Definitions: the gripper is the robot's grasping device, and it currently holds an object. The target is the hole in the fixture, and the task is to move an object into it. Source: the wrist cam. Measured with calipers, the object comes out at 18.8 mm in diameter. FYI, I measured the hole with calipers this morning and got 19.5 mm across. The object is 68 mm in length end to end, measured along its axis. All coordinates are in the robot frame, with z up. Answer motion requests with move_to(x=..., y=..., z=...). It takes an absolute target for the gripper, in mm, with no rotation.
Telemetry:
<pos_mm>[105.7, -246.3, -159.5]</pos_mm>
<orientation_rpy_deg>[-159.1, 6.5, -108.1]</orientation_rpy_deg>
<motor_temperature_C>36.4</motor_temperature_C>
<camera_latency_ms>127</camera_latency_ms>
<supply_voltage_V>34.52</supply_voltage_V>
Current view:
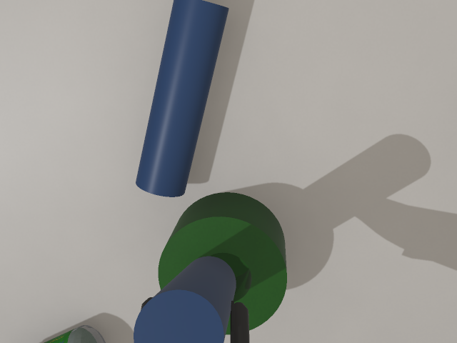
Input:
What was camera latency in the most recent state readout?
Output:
127 ms
